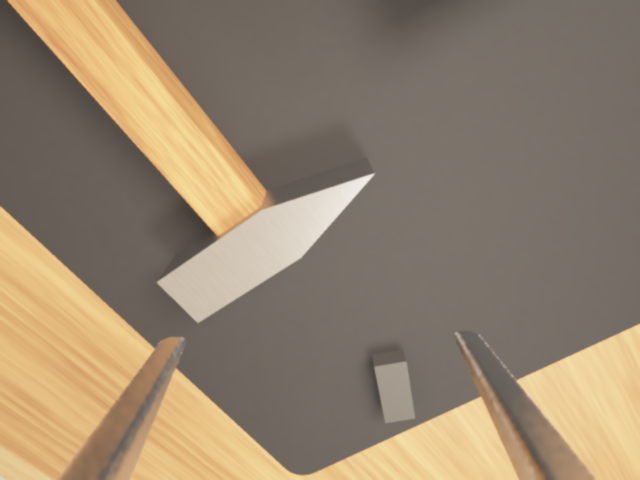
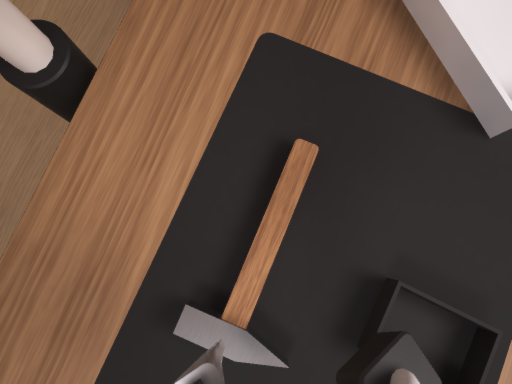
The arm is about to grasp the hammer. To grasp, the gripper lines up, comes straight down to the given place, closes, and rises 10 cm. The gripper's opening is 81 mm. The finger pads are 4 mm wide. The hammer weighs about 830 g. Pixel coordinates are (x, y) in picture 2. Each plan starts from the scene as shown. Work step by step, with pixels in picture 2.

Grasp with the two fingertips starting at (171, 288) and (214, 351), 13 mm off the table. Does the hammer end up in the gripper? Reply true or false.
Way in: clear.
The fingers overlap it by 18 mm from their tips.
They meet a corner or a slope.
That's too steep for friction to hold.
Answer: false

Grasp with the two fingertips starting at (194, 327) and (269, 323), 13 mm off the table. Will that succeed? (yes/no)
Way in: a finger hits the hammer at (191, 329).
Answer: no
